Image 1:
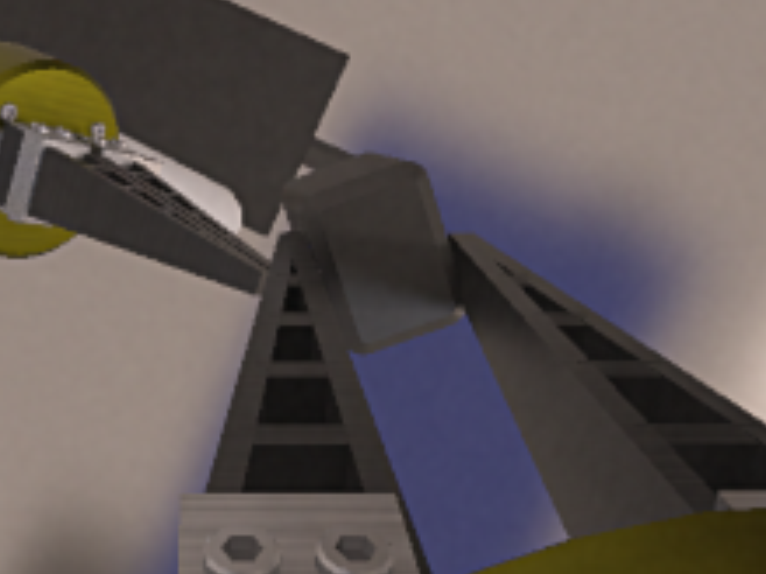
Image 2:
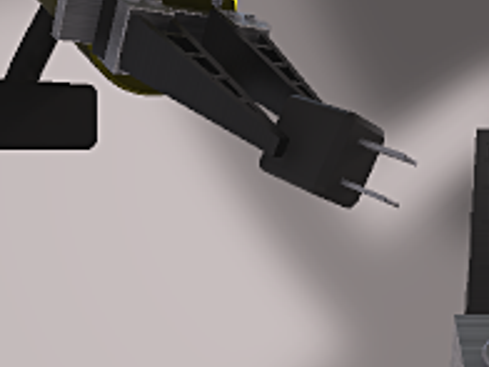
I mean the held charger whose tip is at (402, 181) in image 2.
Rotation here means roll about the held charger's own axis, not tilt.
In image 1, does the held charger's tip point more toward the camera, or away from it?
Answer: Away
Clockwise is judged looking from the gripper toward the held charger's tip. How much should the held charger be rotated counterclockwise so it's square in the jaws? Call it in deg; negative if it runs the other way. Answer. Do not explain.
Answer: -20
